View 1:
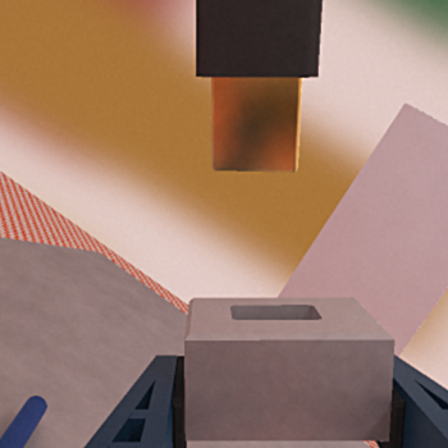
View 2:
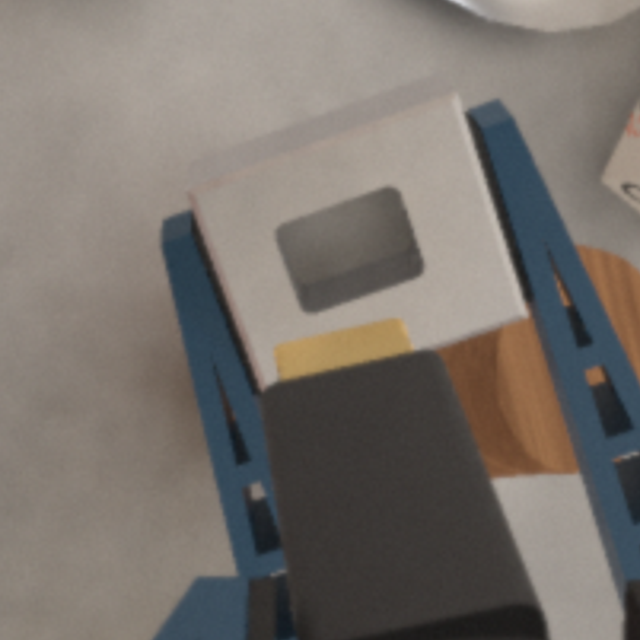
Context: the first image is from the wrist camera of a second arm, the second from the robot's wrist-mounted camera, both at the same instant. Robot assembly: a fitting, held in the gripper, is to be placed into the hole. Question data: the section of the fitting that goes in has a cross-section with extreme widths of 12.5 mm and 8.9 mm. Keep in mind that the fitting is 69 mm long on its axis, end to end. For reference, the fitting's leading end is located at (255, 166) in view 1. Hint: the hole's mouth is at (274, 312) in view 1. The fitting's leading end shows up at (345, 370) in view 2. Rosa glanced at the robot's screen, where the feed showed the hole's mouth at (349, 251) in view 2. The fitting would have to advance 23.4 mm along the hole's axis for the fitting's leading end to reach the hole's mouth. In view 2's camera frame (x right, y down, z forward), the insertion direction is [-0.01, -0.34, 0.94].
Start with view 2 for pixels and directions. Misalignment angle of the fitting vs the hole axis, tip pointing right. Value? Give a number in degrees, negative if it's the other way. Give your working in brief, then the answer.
Tip at (345, 370)
30 mm back along its center line: (387, 526)
If it were straight, that would be at (368, 483)
The difference has a component of 21.0 px right
At about 12.57 px/mm, that's 21.0 / 12.57 = 1.7 mm
Its rear end leans asin(1.7 / 30) = 3° that way, so its tip points left
Answer: -3
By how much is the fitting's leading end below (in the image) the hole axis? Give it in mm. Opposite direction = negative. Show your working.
Tip at (345, 370), hole at (349, 251)
Gap along the axis ≈ 23.4 mm
Pushed straight in, it lands at (332, 305)
Its miss has a component of 54.5 px toward the bottom of the picture
Scale that way ≈ 9.07 px/mm
Offset = 54.5 / 9.07 = 6.0 mm
Answer: 6.0
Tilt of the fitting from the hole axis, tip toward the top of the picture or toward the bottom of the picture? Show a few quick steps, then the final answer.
Tip at (345, 370)
30 mm back along its center line: (387, 526)
If it were straight, that would be at (368, 483)
The difference has a component of 44.1 px toward the bottom of the picture
At about 11.69 px/mm, that's 44.1 / 11.69 = 3.8 mm
Its rear end leans asin(3.8 / 30) = 7° that way, so its tip points toward the top of the picture
Answer: Up
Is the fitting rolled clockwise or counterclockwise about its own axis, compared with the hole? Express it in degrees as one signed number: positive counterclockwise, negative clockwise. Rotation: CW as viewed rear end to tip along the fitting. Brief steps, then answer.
Across its tip, its midline runs from (284, 383) to (406, 356)
Matched to the hole, that would run from (286, 390) to (404, 349)
So it's rolled about 7° clockwise
Answer: -7
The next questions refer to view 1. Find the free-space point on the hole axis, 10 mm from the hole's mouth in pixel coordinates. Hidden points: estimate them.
(275, 251)
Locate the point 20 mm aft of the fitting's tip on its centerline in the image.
(259, 20)
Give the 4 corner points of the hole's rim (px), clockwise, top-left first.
(229, 305), (313, 304), (323, 320), (232, 320)
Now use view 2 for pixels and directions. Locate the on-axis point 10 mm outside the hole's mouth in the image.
(356, 274)
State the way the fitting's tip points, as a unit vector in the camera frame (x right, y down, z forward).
[-0.07, -0.45, 0.89]
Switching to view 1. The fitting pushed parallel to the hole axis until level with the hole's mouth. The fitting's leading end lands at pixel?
(253, 319)
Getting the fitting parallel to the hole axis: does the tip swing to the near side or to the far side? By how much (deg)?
Near side, 8°
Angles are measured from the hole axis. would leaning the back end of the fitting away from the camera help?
yes
